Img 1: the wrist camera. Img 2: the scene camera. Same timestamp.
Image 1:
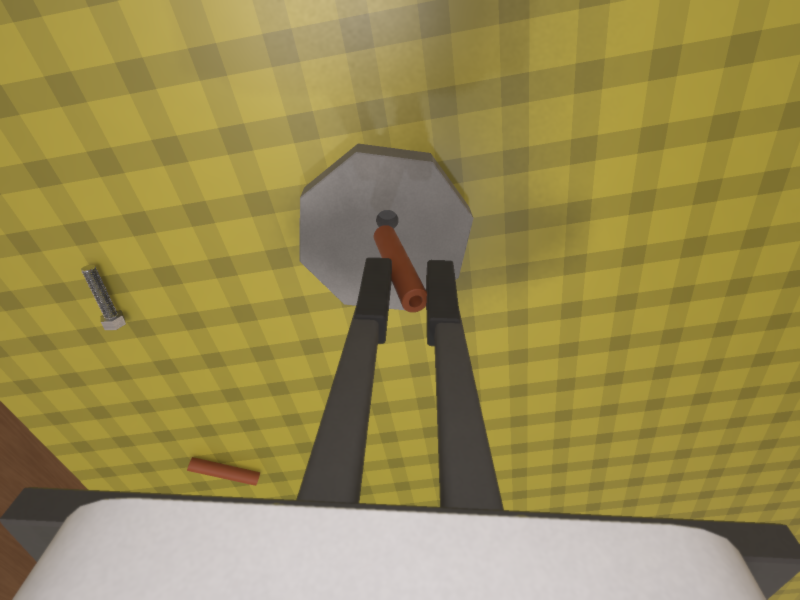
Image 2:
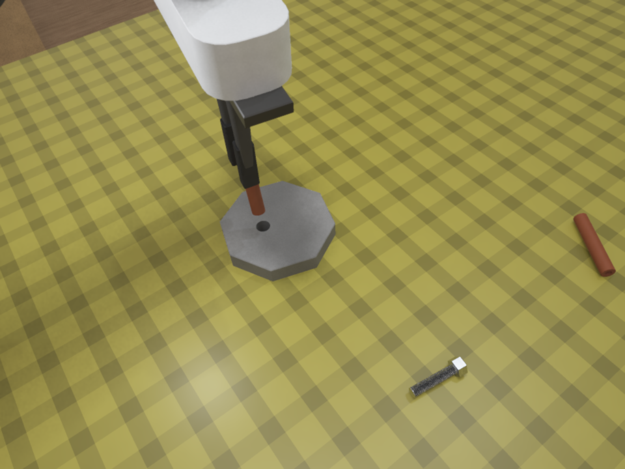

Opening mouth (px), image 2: (263, 226)
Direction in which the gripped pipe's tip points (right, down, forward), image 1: [-0.24, -0.56, 0.79]
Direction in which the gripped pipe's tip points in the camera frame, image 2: [0.14, 0.75, 0.65]
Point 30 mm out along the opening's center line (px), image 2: (257, 195)
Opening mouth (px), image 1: (387, 220)
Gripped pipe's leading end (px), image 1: (384, 235)
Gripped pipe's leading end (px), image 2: (258, 211)
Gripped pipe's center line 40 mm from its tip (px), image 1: (411, 292)
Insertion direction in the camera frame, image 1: [-0.02, -0.57, 0.82]

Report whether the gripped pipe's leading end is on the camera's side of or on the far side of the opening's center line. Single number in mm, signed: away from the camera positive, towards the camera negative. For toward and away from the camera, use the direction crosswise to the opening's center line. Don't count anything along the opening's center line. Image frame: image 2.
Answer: -1.3
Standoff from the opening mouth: 16.8 mm
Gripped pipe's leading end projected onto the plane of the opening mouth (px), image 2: (261, 227)

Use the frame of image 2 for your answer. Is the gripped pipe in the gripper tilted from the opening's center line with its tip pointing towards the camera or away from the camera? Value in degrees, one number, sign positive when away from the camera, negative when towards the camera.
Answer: -12.0

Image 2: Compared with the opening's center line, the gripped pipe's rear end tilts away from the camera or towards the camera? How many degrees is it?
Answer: Away, 12.0°
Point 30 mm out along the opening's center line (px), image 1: (387, 255)

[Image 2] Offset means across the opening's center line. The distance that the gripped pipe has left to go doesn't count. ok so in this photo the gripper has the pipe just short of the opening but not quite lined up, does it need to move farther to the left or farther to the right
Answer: farther to the right
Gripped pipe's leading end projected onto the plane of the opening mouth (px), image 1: (384, 217)
